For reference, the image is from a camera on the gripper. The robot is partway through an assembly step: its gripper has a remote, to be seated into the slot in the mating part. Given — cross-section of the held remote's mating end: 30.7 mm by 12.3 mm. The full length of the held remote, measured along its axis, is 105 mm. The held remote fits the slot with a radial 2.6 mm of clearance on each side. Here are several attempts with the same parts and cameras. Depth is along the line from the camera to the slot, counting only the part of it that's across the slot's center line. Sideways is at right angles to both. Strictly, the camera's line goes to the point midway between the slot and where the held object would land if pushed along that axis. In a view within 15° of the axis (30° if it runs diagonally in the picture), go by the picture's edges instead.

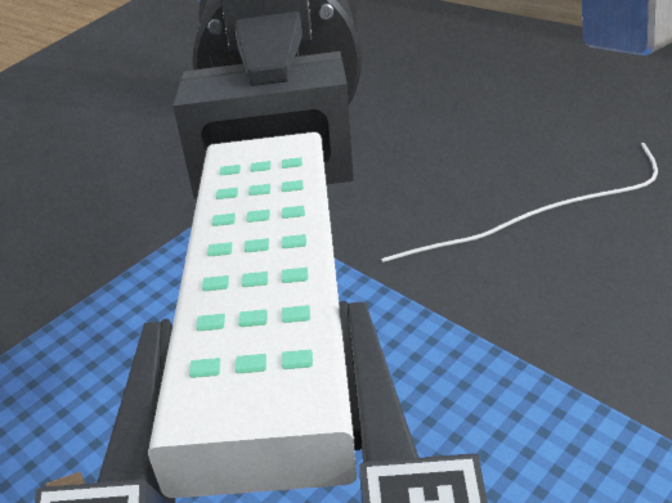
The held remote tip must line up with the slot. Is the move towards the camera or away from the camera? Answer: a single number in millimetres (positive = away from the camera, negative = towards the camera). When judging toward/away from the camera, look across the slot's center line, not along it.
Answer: 0.0

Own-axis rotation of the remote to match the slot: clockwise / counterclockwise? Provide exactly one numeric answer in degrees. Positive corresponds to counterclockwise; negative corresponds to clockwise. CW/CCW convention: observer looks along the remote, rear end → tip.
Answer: 0

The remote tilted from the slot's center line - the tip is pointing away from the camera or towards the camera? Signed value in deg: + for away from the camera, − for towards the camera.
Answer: 0
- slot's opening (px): (266, 144)
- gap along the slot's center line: 9.5 mm

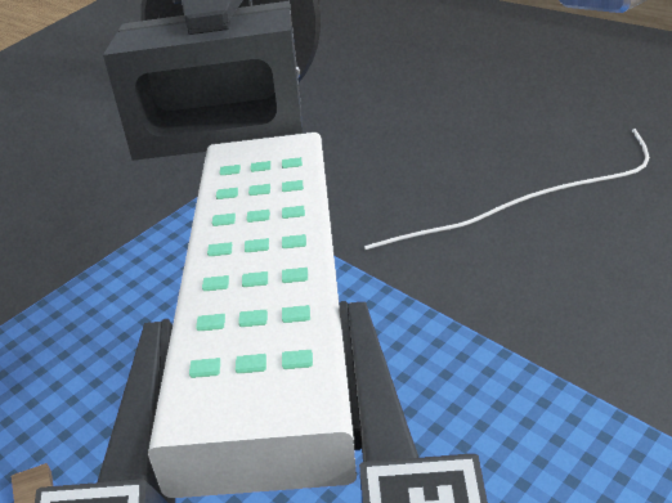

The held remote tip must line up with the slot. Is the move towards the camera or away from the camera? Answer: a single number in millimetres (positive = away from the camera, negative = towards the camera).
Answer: -13.3

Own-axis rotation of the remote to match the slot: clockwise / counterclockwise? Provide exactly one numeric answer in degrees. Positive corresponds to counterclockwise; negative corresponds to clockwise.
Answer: 0

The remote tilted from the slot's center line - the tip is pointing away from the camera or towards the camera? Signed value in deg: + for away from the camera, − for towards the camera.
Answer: 0
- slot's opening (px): (206, 99)
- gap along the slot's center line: 2.7 mm

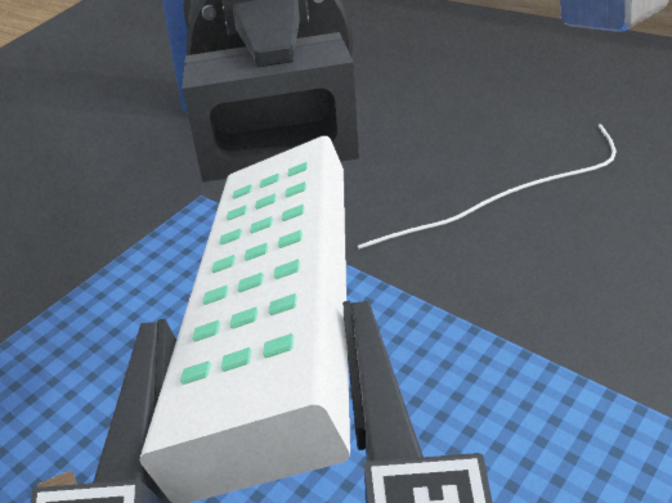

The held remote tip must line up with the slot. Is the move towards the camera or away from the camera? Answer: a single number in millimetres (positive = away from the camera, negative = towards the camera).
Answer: -7.6

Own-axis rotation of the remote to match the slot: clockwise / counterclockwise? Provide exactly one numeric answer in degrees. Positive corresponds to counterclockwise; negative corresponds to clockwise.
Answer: -17

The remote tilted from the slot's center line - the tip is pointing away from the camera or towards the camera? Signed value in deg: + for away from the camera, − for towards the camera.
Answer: 5
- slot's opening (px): (274, 125)
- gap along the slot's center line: 16.6 mm

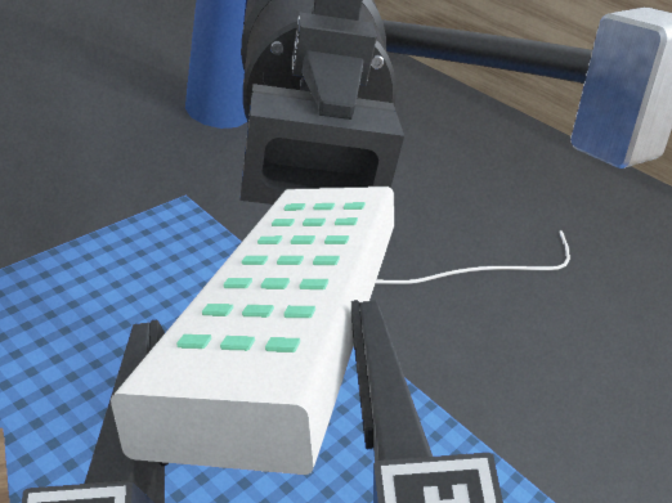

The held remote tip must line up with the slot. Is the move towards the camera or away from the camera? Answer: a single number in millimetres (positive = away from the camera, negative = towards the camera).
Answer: 2.0

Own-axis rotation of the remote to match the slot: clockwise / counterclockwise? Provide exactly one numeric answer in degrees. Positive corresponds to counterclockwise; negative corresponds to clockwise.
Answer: -15

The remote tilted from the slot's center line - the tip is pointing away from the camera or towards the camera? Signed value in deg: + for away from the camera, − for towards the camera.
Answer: 12
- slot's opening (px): (319, 169)
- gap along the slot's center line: 30.7 mm

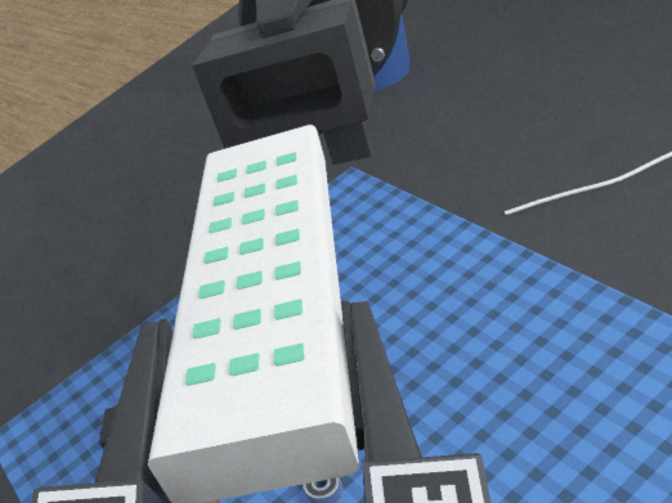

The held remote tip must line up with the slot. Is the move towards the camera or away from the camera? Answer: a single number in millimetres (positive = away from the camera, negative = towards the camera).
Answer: -4.3

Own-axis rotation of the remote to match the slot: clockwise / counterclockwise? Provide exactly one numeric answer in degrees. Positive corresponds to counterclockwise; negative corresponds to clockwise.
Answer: 1

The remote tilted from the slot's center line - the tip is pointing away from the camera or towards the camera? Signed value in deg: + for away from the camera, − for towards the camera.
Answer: 6
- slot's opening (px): (280, 92)
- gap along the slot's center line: 32.0 mm
